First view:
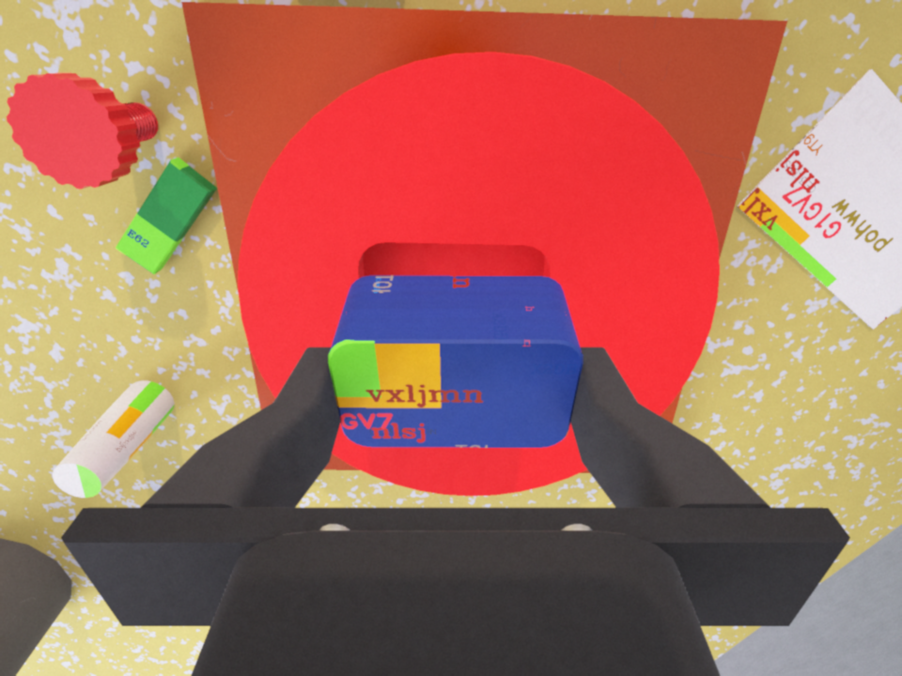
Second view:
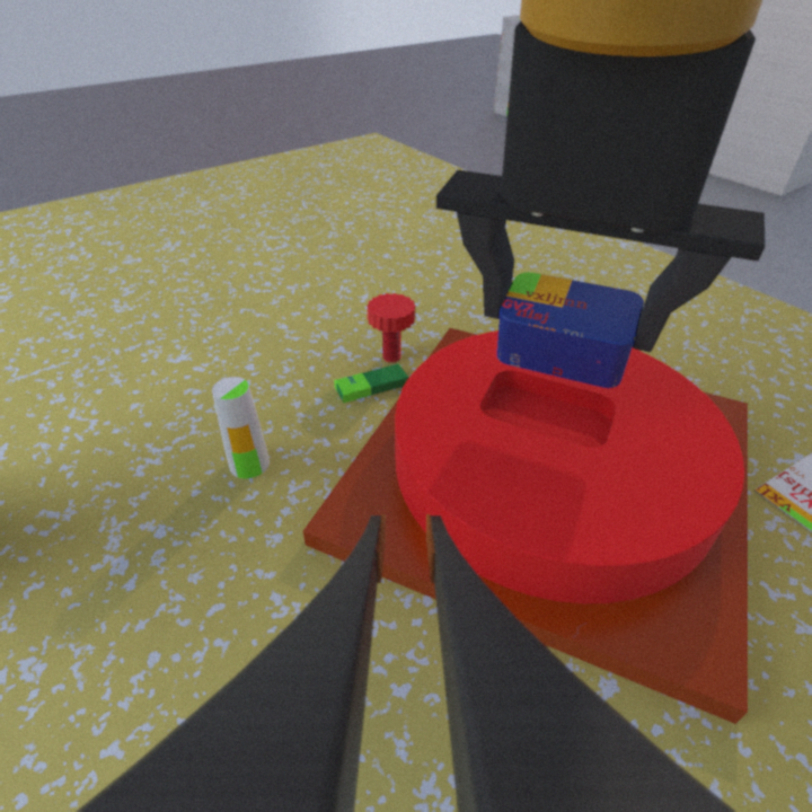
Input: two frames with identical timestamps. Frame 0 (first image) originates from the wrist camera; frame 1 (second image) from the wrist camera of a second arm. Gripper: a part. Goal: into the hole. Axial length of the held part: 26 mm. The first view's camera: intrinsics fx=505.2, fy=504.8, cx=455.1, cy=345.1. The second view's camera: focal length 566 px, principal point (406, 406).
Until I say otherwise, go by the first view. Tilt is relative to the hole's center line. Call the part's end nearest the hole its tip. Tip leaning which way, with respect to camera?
Toward the camera.
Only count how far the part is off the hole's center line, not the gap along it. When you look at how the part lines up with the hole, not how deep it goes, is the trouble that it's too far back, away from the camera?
No
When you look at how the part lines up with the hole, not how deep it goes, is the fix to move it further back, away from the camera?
Yes
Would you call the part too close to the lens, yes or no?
Yes
